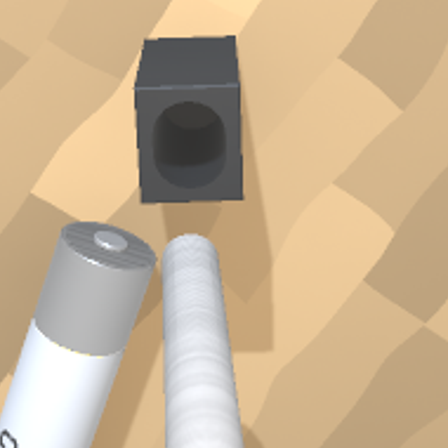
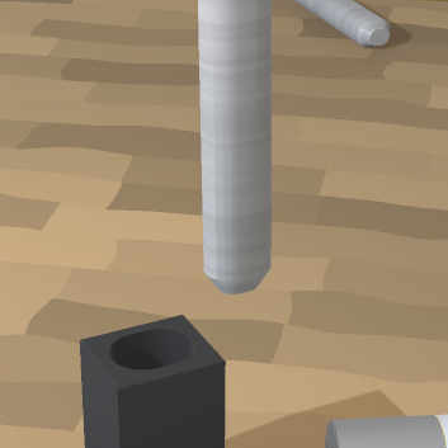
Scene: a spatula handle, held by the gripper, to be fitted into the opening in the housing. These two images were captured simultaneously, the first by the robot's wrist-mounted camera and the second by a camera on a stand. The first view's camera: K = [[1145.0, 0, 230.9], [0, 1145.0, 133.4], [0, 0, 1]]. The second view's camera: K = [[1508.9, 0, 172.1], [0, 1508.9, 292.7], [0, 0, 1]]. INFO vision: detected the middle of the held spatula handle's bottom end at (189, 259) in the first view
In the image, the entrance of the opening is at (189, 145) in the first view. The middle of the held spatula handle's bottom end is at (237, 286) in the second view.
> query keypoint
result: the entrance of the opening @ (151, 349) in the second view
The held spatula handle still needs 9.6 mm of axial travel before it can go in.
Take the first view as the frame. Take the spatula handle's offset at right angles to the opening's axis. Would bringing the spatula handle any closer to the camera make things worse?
No
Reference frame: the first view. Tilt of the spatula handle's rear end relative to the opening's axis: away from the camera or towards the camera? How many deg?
0°
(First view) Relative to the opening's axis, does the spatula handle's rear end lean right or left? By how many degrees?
3° right
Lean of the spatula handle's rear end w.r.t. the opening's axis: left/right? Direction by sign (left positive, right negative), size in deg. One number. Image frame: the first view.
-3
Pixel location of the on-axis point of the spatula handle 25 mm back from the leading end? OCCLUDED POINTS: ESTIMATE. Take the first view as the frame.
(194, 326)
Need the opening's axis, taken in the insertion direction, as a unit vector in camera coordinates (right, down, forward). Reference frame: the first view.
[-0.02, -0.31, 0.95]
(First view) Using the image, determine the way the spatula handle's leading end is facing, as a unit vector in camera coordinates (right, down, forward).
[-0.07, -0.31, 0.95]
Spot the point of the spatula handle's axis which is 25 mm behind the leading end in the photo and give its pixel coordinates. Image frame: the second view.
(236, 165)
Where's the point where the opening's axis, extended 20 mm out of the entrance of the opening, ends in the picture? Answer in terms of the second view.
(149, 257)
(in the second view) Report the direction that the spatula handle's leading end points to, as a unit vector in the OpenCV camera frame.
[0.03, 0.88, 0.47]
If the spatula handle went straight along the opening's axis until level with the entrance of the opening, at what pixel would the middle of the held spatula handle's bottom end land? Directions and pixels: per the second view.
(237, 329)
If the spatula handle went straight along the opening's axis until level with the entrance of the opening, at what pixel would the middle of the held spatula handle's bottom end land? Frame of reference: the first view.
(190, 237)
